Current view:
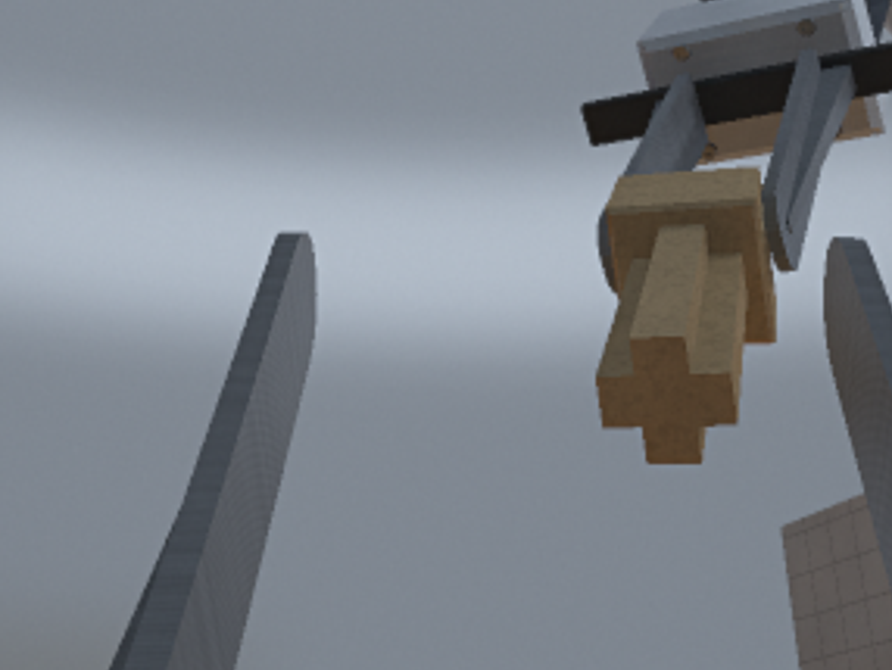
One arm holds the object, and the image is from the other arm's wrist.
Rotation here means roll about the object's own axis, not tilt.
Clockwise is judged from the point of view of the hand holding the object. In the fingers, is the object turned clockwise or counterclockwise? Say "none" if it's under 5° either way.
counterclockwise
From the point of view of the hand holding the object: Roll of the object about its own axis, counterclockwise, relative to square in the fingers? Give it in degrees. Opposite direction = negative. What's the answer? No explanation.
7
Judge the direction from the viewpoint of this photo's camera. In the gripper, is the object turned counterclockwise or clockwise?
clockwise
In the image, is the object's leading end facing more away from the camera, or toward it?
toward
